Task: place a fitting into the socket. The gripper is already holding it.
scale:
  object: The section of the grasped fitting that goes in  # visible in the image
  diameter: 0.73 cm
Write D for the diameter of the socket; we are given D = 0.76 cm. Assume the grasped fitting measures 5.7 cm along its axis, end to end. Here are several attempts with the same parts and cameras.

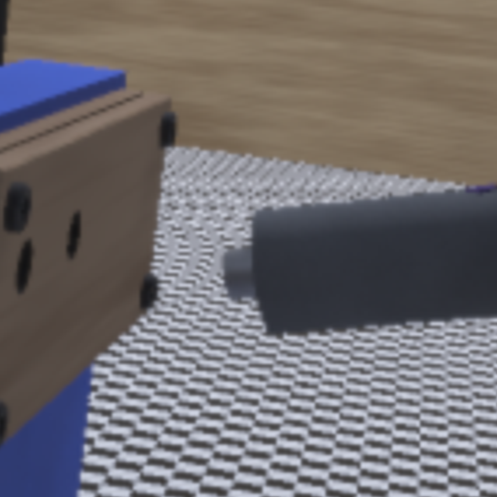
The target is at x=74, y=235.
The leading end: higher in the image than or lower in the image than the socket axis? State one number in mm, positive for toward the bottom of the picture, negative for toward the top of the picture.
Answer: 2
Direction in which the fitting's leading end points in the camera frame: [-0.92, 0.12, 0.37]
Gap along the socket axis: 23 mm

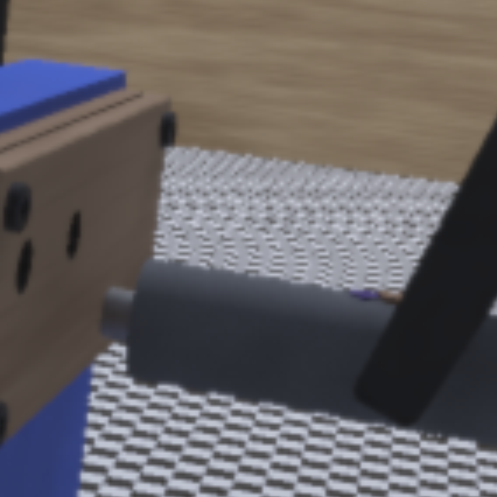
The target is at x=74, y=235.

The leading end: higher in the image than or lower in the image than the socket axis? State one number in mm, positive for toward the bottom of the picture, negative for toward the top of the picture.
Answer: 10
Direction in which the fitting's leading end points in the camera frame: [-0.93, -0.13, 0.34]
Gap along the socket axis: 6 mm

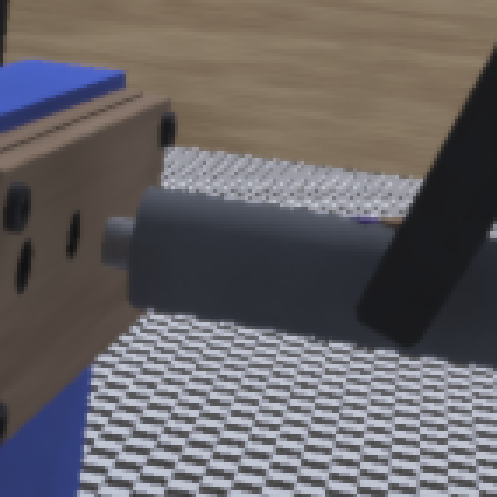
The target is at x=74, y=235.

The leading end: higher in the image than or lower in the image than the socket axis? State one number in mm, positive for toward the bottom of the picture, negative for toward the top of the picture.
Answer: 0
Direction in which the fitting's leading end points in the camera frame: [-0.93, -0.13, 0.34]
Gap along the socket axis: 5 mm

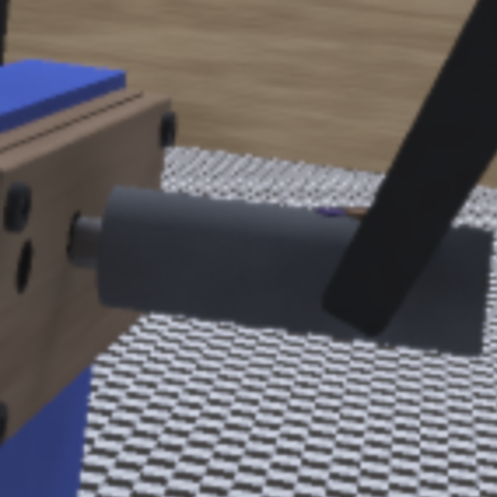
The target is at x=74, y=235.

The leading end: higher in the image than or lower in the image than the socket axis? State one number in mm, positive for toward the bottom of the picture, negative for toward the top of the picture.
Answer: 1
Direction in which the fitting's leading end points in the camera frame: [-0.94, -0.10, 0.34]
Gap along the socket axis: 0 mm

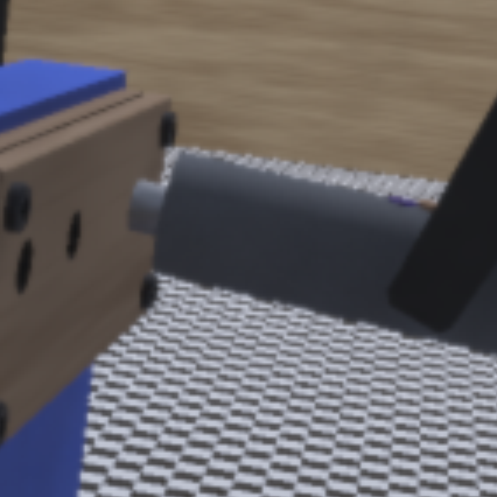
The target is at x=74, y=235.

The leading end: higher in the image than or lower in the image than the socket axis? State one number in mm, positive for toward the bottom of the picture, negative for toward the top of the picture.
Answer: -6
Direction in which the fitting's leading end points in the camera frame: [-0.93, -0.21, 0.31]
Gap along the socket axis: 9 mm

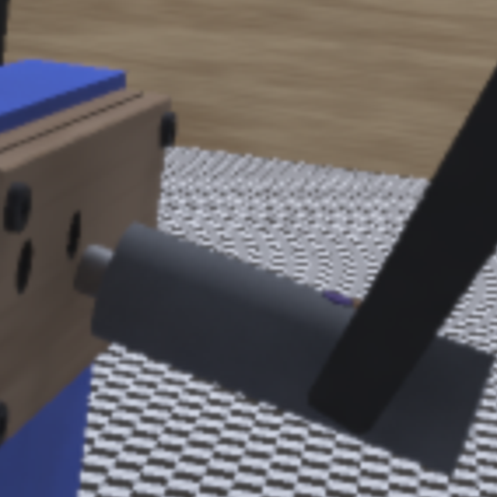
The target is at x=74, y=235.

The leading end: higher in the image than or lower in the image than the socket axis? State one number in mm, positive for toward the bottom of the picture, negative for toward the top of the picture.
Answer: 4
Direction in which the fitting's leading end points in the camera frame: [-0.87, -0.32, 0.36]
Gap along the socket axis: 2 mm

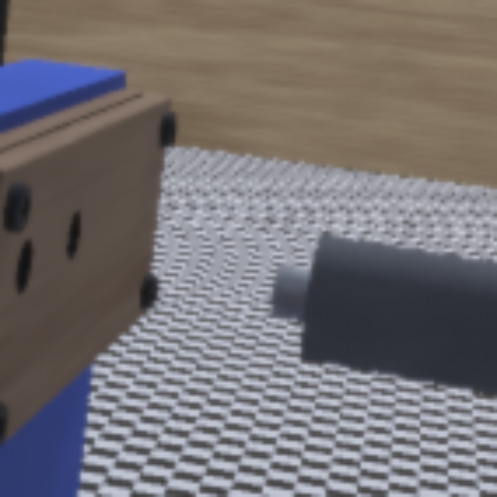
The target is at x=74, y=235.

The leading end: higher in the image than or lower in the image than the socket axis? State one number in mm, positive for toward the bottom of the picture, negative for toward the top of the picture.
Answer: 3
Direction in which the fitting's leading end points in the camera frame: [-0.93, -0.14, 0.33]
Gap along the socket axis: 30 mm

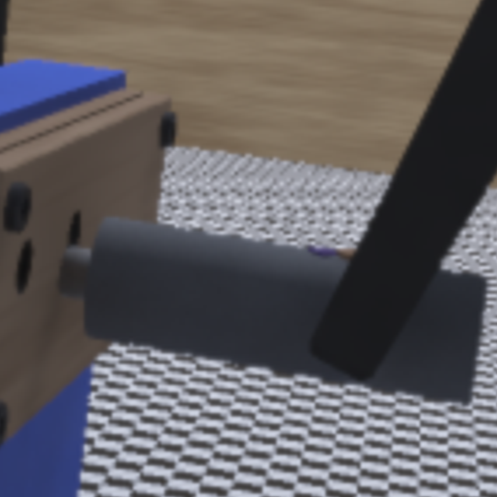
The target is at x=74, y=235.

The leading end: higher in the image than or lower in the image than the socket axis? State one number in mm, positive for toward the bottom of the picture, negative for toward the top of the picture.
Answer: 5
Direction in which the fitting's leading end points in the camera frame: [-0.93, -0.13, 0.34]
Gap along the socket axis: 0 mm
